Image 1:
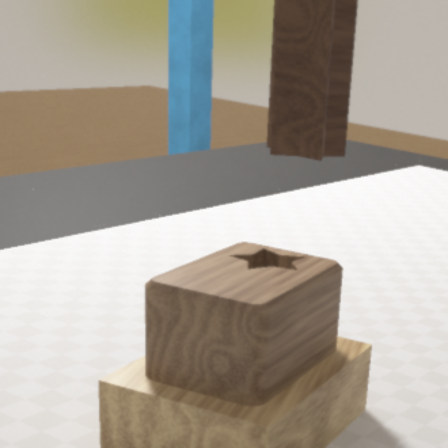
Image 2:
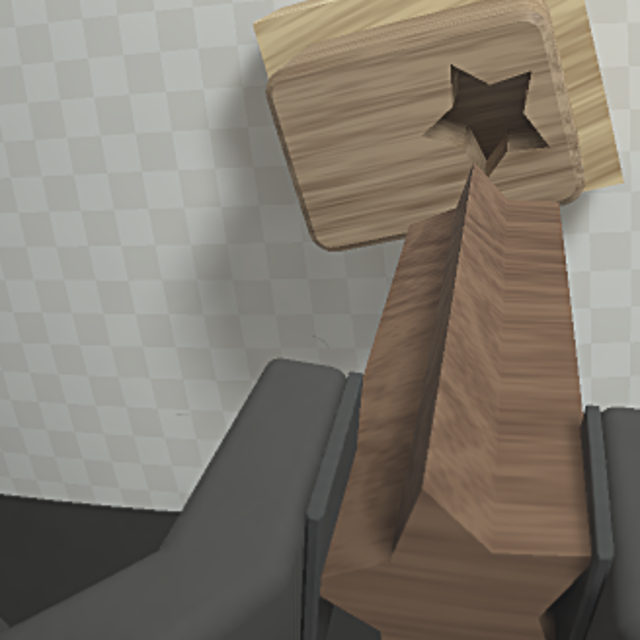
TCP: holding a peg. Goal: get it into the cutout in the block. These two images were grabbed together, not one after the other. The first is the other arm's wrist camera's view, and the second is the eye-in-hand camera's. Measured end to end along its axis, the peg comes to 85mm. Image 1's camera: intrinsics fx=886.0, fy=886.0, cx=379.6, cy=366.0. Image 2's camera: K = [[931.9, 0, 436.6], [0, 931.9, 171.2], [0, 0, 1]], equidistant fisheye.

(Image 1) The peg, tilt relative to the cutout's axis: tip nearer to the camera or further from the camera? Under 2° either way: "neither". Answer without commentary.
neither

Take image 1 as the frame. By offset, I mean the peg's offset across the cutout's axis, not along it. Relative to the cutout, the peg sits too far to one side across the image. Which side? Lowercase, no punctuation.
right

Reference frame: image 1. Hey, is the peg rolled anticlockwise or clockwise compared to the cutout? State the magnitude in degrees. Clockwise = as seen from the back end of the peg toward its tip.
clockwise, 22°

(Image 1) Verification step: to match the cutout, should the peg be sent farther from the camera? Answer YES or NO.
YES

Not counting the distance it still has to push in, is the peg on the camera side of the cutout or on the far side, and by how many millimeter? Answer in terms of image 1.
On the camera side, 4.8 mm.
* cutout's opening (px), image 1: (268, 259)
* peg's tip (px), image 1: (302, 153)
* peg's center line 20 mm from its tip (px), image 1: (307, 84)
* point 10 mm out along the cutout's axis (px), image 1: (270, 229)
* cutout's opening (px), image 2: (487, 121)
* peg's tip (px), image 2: (488, 236)
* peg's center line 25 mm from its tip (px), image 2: (482, 302)
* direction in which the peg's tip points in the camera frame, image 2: [0.08, -0.30, 0.95]
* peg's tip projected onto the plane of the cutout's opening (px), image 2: (497, 168)
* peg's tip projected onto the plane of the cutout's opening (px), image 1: (296, 265)
